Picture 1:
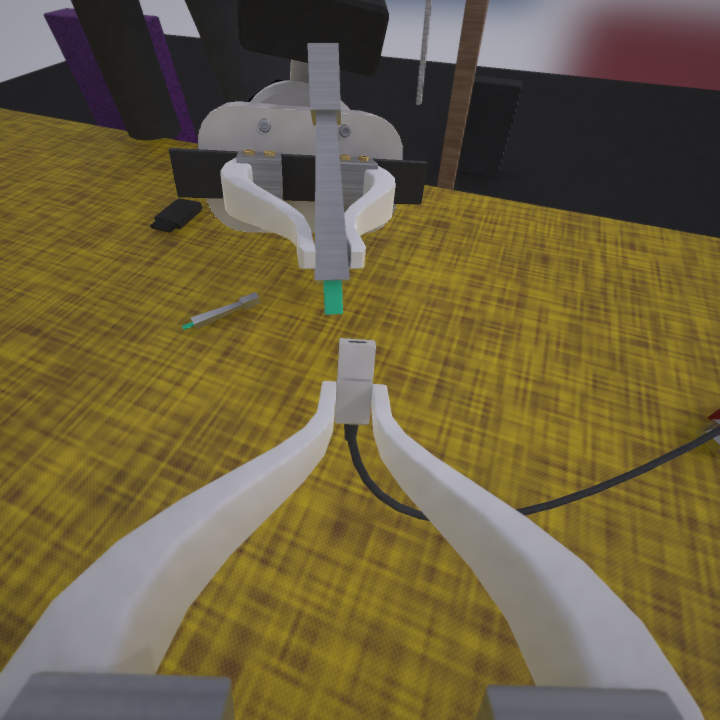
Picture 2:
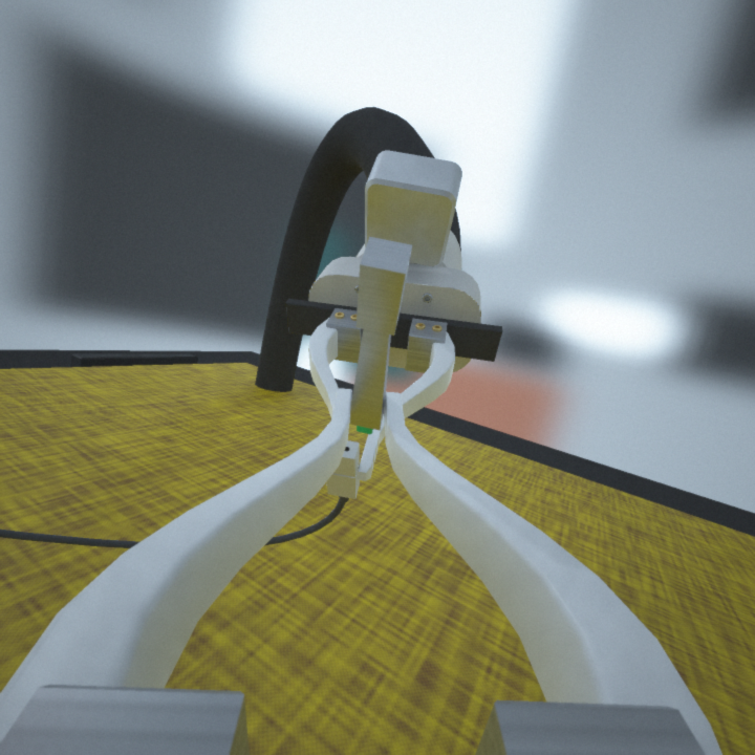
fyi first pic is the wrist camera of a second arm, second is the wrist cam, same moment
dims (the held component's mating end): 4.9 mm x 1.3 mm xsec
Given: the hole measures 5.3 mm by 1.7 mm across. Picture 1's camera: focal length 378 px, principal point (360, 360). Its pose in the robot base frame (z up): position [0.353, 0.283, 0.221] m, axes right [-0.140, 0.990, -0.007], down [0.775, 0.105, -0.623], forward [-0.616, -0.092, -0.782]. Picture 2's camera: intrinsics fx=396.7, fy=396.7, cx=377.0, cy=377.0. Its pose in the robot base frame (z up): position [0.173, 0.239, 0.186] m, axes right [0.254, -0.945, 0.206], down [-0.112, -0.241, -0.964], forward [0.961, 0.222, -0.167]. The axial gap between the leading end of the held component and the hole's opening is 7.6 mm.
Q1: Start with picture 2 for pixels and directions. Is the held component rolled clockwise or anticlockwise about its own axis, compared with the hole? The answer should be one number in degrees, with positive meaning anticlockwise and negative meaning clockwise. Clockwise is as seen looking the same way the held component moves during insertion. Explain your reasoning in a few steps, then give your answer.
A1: Across its tip, its midline runs from (356, 429) to (372, 433)
Matched to the hole, that would run from (356, 429) to (372, 433)
So it's rolled about 0°
So: 0
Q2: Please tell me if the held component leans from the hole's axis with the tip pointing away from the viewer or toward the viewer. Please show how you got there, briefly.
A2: Tip at (364, 431)
50 mm back along its center line: (379, 315)
If it were straight, that would be at (365, 280)
The difference has a component of 29.7 px toward the viewer
At about 2.67 px/mm, that's 29.7 / 2.67 = 11.1 mm
Its tail end leans asin(11.1 / 50) = 13° that way, so its tip points away from the viewer
So: away
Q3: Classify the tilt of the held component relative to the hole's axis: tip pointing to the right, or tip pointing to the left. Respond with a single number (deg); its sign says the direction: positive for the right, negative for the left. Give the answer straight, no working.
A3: -3
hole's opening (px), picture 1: (357, 341)
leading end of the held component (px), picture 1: (333, 314)
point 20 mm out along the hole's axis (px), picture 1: (363, 267)
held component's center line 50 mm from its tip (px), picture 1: (326, 114)
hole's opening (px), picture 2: (341, 448)
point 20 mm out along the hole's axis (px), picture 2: (338, 403)
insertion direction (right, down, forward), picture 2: [-0.03, 0.73, 0.68]
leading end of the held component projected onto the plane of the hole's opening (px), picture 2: (364, 447)
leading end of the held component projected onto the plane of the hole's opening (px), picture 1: (332, 342)
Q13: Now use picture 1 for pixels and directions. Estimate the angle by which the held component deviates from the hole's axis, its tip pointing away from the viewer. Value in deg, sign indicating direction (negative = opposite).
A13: -12
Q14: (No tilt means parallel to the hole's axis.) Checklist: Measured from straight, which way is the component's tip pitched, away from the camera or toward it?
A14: The tip is pitched 12° toward the camera.
